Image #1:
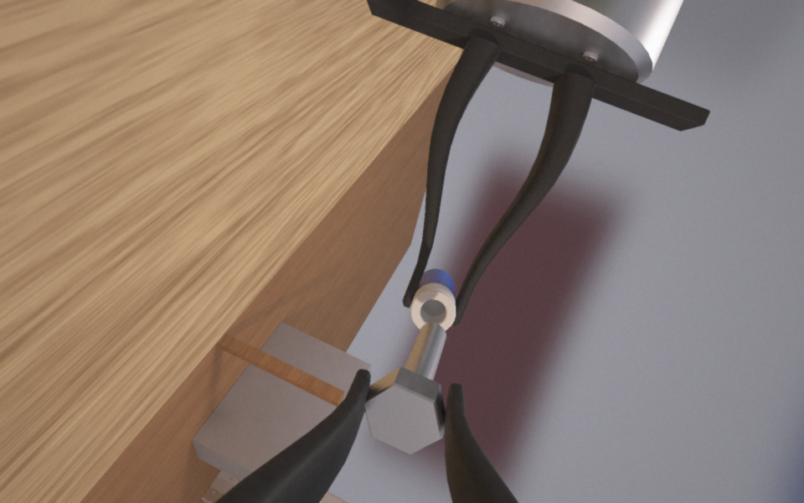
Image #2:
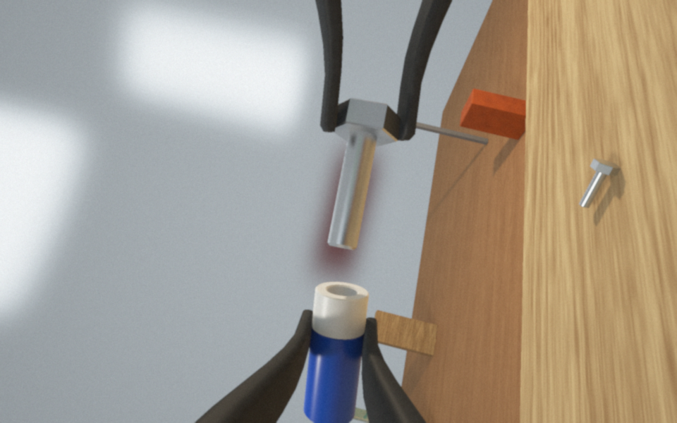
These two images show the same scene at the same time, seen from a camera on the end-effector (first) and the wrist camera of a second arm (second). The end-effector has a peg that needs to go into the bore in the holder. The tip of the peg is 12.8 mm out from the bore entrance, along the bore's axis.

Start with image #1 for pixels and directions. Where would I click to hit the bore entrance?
[433, 312]
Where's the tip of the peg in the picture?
[433, 333]
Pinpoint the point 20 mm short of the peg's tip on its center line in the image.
[421, 365]
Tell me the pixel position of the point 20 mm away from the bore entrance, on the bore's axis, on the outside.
[431, 329]
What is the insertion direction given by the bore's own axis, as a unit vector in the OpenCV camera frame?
[0.09, -0.16, 0.98]
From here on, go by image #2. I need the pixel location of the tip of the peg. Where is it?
[341, 247]
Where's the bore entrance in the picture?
[342, 290]
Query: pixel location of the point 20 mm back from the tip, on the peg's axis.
[353, 187]
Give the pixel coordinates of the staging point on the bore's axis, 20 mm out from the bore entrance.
[349, 228]
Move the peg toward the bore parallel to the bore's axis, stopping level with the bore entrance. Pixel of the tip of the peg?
[337, 286]
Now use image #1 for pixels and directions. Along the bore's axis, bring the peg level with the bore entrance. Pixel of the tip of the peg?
[434, 322]
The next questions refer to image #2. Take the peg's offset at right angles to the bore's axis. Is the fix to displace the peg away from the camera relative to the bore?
No
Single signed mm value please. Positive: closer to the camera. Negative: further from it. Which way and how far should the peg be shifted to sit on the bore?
3.6
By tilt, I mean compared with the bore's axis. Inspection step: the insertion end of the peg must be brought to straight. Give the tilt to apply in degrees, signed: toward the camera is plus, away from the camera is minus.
-14°
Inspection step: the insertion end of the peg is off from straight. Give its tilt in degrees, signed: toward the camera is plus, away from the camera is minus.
14°
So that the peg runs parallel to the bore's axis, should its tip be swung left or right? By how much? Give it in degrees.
Right, 5 deg
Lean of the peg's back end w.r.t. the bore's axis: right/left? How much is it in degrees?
Right, 5 deg
